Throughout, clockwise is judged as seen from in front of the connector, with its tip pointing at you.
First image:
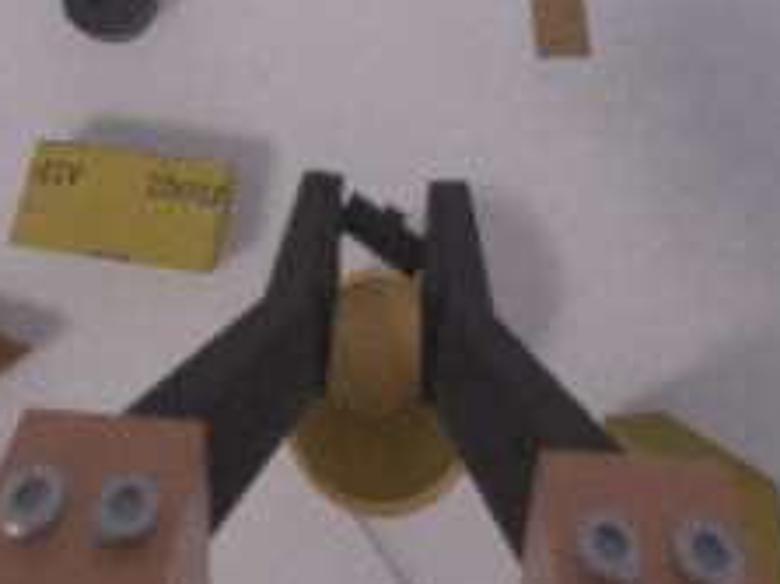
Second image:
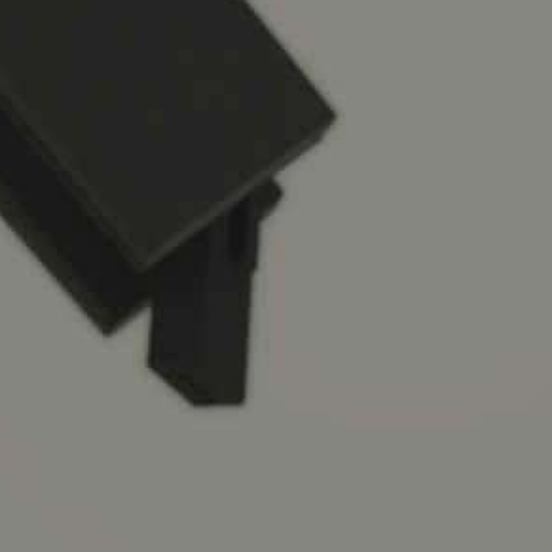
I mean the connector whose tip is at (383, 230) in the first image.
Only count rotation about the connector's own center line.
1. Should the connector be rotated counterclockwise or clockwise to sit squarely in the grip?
clockwise

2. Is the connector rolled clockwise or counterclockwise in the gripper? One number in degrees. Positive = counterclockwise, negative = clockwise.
29
